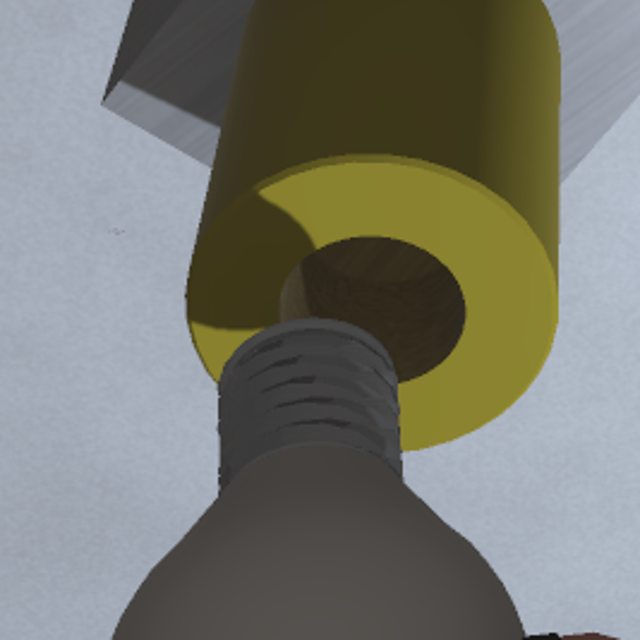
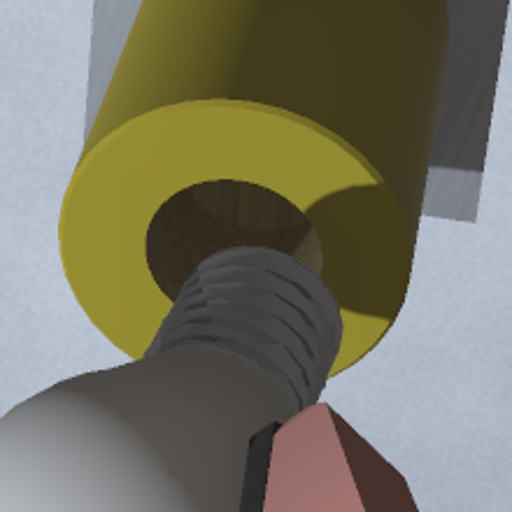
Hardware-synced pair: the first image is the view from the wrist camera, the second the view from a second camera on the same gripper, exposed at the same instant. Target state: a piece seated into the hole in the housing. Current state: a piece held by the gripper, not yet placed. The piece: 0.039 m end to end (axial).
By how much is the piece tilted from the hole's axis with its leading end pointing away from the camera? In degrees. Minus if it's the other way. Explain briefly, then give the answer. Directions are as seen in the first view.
If it were straight, the piece would be seen about 40° from end-on
It's seen about 44° from end-on
Its rear end leans 44 - 40 = 4° further from the camera, so its leading end points nearer to the camera
So: -4

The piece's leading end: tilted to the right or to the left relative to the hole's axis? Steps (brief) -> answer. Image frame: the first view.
Leading end at (308,379)
20 mm back along its center line: (315,616)
If it were straight, that would be at (276,598)
The difference has a component of 41.1 px to the right
At about 16.84 px/mm, that's 41.1 / 16.84 = 2.4 mm
Its rear end leans asin(2.4 / 20) = 7° that way, so its leading end points to the left
So: left

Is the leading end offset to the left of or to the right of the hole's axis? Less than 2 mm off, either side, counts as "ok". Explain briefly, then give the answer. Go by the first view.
Leading end at (308,379), hole at (372,312)
Gap along the axis ≈ 8.0 mm
Pushed straight in, it lands at (319,304)
Its miss has a component of 53.7 px to the left
Scale that way ≈ 14.41 px/mm
Offset = 53.7 / 14.41 = 3.7 mm
So: left
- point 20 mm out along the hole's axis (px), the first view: (349,512)
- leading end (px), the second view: (263,313)
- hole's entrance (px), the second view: (233,254)
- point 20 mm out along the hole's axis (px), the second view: (181,440)
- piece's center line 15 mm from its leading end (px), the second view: (194,454)
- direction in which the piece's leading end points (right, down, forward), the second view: [0.20, -0.36, 0.91]
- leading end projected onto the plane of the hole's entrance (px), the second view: (281,243)
